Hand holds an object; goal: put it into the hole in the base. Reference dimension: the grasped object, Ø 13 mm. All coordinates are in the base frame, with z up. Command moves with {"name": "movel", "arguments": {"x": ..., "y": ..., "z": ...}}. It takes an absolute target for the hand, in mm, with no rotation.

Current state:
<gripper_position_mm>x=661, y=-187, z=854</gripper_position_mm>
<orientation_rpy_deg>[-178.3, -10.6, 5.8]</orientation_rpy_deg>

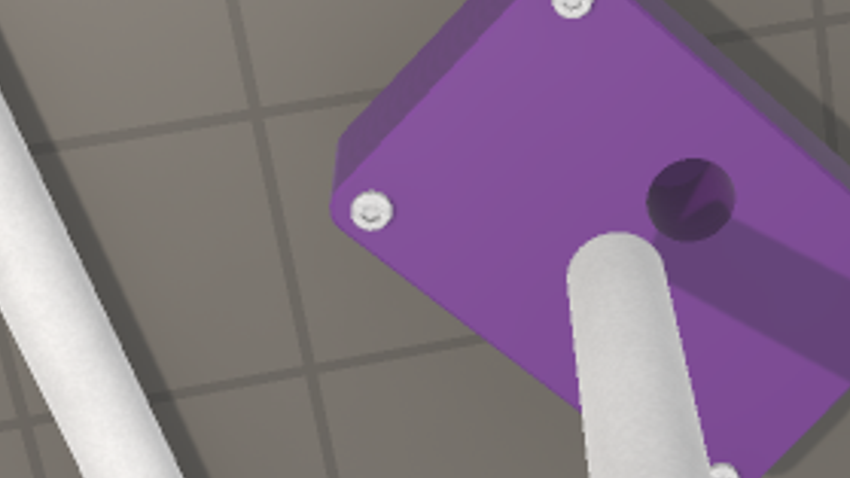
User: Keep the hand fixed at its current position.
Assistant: {"name": "movel", "arguments": {"x": 661, "y": -187, "z": 854}}
